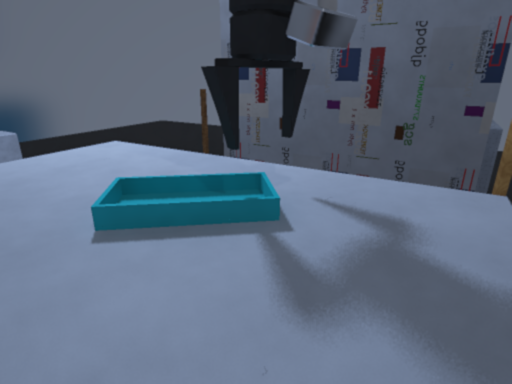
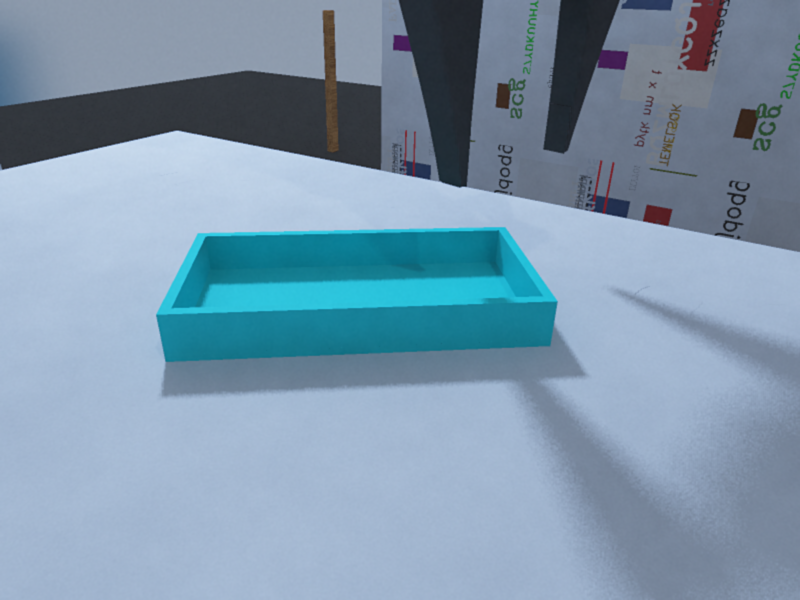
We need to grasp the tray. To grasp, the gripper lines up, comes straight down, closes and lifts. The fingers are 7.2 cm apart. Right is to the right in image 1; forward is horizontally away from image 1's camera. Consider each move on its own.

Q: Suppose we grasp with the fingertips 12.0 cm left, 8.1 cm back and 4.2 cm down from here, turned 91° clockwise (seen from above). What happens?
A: It slips out as the fingers close.

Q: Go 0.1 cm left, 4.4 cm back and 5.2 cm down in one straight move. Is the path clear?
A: No.

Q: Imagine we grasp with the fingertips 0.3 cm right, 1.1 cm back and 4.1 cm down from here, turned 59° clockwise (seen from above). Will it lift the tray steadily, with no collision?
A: No

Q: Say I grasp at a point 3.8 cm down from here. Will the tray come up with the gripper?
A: Yes.

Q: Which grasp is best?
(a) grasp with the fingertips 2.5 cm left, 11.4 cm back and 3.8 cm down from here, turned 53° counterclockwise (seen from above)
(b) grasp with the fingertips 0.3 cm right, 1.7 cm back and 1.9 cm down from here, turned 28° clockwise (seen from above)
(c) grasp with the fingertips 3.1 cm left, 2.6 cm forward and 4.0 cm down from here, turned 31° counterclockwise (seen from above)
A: (c)

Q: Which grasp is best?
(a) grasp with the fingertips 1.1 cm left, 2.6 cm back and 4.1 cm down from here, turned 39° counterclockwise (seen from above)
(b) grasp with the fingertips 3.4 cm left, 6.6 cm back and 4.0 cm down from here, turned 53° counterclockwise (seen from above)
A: (b)

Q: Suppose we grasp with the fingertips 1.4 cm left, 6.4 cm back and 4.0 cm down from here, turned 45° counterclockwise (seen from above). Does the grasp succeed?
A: Yes.

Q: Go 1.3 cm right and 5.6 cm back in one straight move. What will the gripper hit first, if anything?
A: Nothing

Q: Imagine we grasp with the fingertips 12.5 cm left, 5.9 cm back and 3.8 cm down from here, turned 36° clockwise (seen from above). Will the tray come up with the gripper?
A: Yes.

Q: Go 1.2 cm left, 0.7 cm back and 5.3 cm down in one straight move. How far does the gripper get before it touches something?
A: About 4.9 cm

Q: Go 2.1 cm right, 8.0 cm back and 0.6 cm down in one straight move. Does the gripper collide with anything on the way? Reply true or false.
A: false

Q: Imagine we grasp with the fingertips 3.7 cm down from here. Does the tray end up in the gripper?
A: Yes

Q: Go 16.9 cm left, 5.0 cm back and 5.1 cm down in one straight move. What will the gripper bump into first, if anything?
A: The tray
